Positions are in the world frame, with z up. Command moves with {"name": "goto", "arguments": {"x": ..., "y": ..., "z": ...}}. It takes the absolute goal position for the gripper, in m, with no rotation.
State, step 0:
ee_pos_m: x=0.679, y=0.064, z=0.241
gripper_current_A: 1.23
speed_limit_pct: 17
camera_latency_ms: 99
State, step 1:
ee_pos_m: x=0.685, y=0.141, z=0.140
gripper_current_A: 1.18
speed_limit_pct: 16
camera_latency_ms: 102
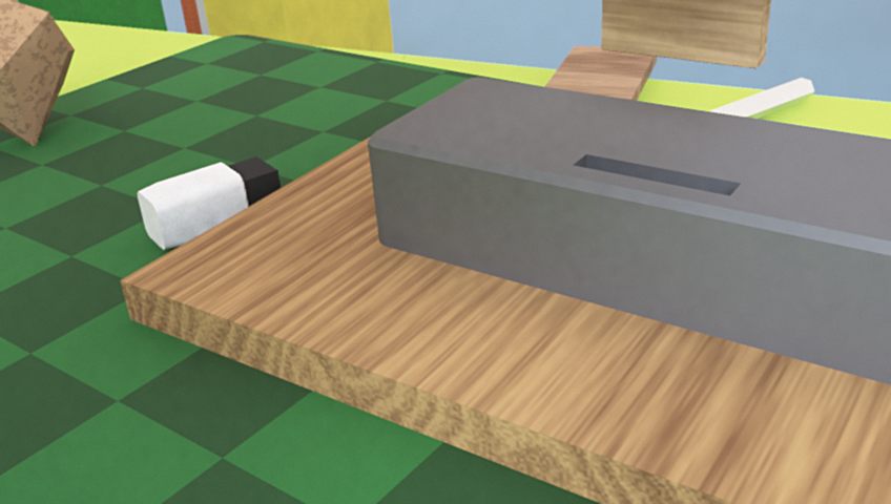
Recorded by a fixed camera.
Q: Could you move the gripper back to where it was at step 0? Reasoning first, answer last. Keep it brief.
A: Now at x=0.685, y=0.141, z=0.140
Move by x=-0.006, y=-0.077, z=0.101
x: 0.685 - 0.006 = 0.679
y: 0.141 - 0.077 = 0.064
z: 0.140 + 0.101 = 0.241
=> {"name": "goto", "arguments": {"x": 0.679, "y": 0.064, "z": 0.241}}
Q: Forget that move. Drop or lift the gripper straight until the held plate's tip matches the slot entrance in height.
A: {"name": "goto", "arguments": {"x": 0.685, "y": 0.141, "z": 0.118}}
